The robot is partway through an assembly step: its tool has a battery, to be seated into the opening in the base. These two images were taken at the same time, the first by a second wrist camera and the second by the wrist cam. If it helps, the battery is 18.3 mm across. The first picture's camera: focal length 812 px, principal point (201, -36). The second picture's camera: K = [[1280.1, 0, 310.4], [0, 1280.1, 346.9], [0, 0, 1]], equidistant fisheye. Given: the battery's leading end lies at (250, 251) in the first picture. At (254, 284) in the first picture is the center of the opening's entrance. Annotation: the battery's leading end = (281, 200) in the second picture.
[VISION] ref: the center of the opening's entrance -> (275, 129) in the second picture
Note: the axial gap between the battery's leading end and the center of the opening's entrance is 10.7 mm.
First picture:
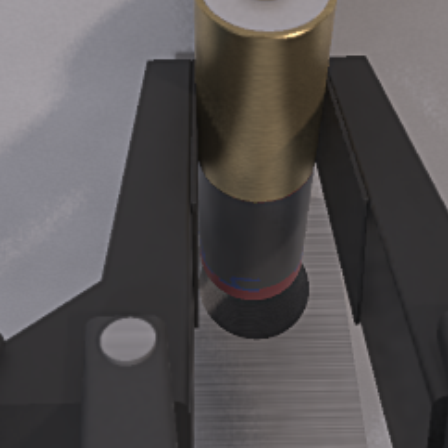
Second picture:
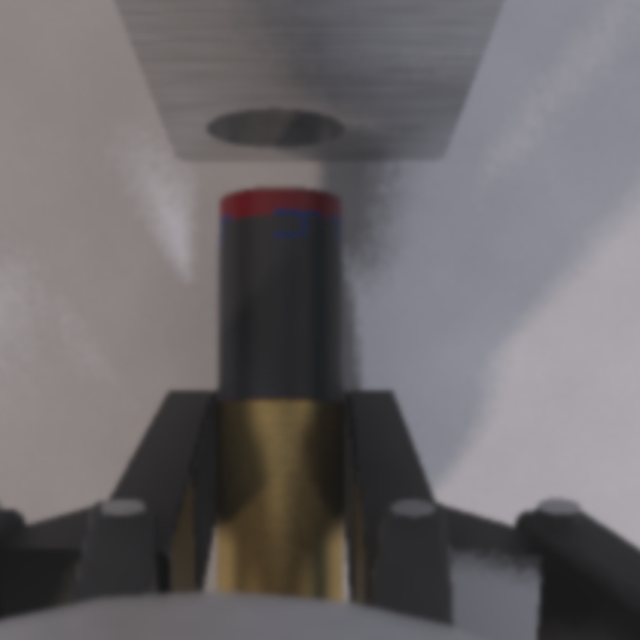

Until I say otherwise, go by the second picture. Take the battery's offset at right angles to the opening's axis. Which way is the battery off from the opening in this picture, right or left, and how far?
Right, 0.9 mm
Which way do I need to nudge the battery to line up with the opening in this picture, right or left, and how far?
Left, 0.9 mm
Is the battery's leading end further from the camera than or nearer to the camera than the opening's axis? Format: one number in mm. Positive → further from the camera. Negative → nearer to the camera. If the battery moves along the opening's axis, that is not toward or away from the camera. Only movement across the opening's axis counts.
+0.5
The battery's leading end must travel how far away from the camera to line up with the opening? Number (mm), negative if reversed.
-0.5
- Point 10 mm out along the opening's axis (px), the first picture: (255, 256)
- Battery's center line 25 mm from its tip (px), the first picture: (255, 169)
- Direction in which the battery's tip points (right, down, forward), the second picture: [0.00, -0.99, 0.12]
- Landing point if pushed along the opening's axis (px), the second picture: (281, 130)
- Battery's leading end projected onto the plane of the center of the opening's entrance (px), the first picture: (249, 281)
